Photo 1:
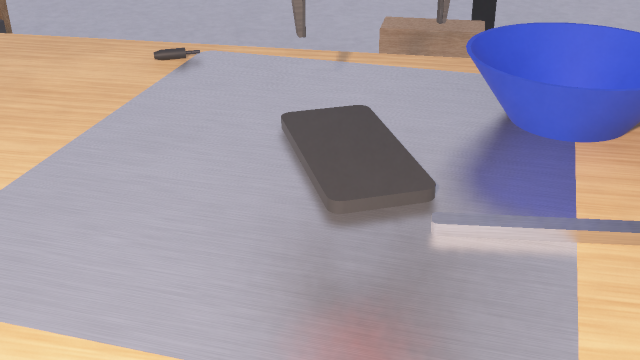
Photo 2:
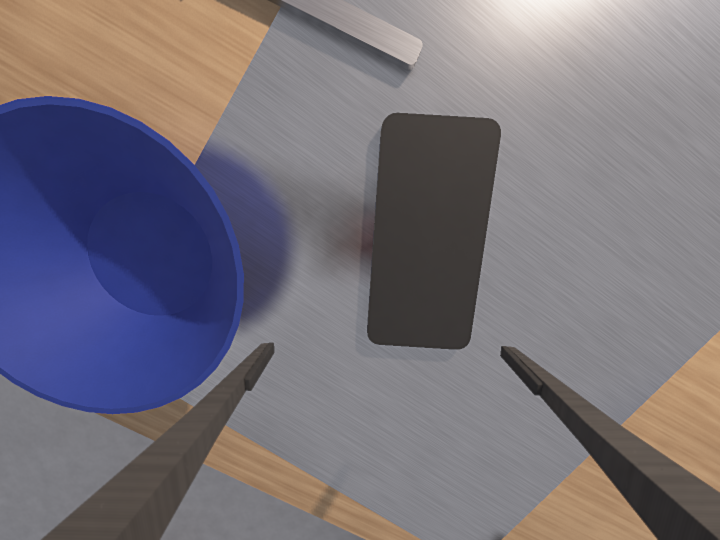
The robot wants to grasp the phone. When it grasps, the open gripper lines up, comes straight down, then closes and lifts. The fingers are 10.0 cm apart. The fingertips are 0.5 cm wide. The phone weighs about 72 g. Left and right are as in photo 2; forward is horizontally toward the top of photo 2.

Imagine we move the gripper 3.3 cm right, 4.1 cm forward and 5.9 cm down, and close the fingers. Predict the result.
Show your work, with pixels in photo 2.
Open fingertips: (353, 240) and (520, 241)
Their height above the table: 1.8 cm
Way in: clear.
Between the pads: nothing. They close 0.9 cm short of it.
Answer: The fingers miss it, and close on air.
